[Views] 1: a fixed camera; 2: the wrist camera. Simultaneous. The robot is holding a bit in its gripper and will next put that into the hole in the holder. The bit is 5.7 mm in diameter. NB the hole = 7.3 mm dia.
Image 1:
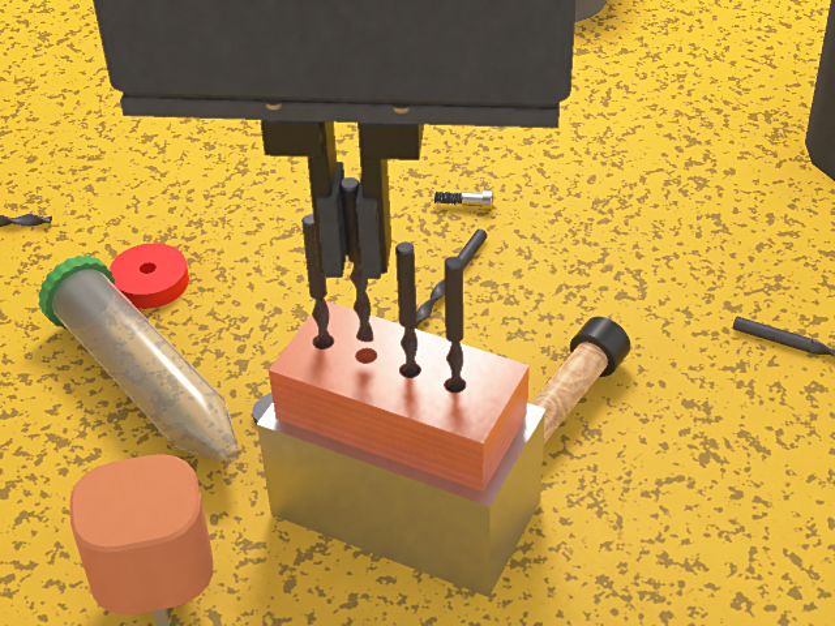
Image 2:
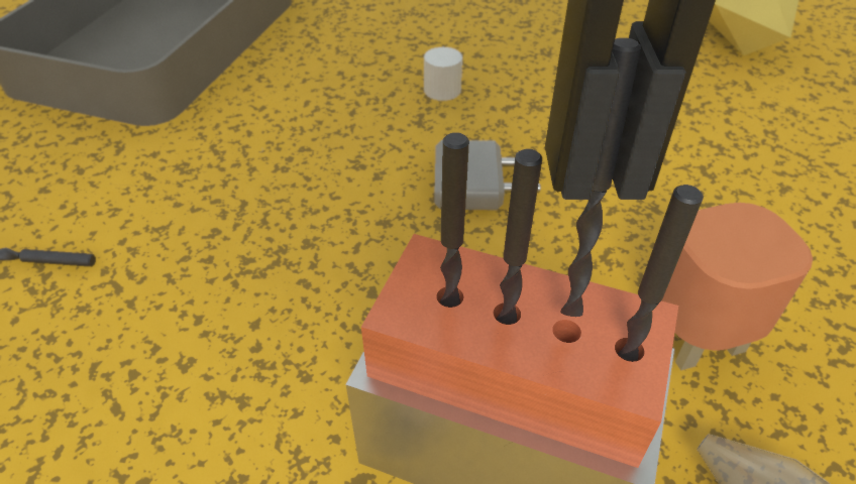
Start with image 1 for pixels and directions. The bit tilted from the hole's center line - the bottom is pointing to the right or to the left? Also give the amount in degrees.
1° right

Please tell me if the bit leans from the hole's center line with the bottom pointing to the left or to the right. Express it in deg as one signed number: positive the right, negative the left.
1
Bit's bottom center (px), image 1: (365, 339)
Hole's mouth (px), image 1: (366, 355)
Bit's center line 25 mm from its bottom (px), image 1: (359, 287)
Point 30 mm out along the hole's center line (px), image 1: (361, 287)
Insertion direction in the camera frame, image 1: [0.02, 0.72, 0.69]
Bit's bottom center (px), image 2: (571, 312)
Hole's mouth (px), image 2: (566, 331)
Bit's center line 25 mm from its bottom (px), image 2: (587, 235)
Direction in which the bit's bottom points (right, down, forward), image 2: [0.00, 0.77, 0.64]
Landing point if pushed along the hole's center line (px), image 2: (566, 331)
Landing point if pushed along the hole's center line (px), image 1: (366, 355)
